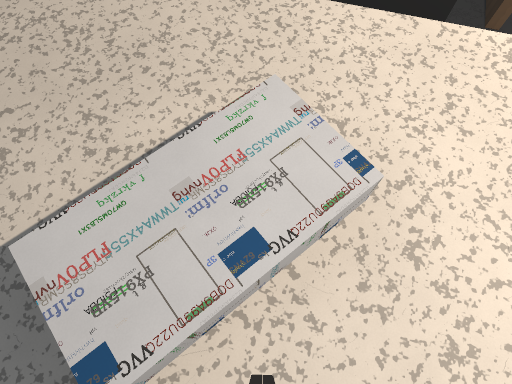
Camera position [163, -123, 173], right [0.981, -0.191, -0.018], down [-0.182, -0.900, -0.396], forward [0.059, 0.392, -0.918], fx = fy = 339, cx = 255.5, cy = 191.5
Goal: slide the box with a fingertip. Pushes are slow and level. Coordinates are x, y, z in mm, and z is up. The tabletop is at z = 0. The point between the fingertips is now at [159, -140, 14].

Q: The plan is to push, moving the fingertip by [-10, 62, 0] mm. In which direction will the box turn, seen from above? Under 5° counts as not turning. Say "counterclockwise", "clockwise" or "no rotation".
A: no rotation

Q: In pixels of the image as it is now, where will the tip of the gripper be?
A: [215, 243]

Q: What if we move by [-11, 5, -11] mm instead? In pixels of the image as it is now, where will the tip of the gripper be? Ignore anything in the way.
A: [234, 373]

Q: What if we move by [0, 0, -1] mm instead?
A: [262, 383]
